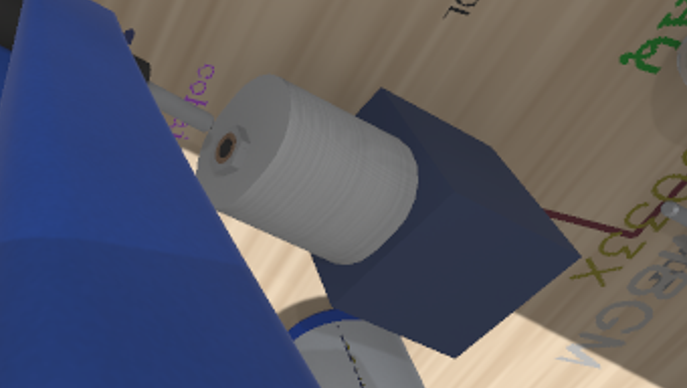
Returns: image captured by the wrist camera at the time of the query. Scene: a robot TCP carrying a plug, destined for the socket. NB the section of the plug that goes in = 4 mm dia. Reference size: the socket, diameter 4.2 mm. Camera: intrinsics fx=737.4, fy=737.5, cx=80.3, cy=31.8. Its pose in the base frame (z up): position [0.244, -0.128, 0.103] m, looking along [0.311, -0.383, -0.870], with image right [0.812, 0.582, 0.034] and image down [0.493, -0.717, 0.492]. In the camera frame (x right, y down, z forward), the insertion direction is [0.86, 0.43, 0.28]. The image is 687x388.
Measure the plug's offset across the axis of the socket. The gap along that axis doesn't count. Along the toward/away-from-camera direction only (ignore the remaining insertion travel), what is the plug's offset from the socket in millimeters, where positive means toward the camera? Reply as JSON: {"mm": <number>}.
{"mm": -2}
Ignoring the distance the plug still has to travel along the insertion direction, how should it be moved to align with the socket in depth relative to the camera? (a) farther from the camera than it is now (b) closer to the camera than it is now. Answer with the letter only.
b
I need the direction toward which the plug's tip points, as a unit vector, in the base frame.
[1.00, 0.05, -0.01]
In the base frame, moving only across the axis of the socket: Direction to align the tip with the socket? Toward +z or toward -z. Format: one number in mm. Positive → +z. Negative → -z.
3
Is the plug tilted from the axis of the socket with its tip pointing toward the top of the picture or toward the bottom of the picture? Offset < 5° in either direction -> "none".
none
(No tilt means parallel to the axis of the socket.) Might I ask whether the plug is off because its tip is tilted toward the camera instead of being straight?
No
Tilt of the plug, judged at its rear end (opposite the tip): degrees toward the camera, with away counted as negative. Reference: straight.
1.8°
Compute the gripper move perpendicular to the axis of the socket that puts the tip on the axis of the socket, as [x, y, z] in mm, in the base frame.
[0.1, -1.5, 3.1]
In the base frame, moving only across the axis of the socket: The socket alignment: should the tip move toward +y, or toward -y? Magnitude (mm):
2 mm -y
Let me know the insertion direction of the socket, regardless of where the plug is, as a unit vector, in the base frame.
[1.00, 0.09, 0.00]
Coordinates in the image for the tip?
(209, 124)
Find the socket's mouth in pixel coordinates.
(225, 148)
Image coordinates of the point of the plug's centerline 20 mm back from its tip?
(126, 80)
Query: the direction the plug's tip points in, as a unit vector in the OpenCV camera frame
[0.84, 0.45, 0.30]
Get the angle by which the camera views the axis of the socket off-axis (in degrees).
60.2
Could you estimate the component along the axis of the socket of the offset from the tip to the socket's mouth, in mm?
4
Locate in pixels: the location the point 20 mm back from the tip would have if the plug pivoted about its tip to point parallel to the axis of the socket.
(124, 83)
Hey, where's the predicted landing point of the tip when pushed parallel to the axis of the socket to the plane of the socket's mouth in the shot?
(226, 133)
